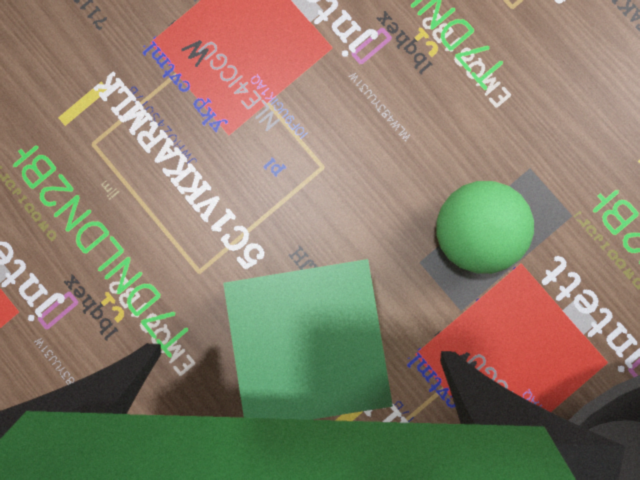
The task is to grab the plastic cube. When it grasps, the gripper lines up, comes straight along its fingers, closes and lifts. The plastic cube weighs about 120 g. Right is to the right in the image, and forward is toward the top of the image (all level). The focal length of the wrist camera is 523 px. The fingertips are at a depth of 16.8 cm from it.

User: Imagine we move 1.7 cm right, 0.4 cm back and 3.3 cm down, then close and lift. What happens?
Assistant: It's held firmly, and lifts cleanly.

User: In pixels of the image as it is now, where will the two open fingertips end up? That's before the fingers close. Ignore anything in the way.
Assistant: (232, 346) and (467, 352)

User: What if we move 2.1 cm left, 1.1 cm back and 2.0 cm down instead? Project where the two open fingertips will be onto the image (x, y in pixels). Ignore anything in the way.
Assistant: (121, 369) and (370, 376)

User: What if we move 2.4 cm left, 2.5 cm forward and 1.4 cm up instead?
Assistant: (69, 271) and (369, 278)
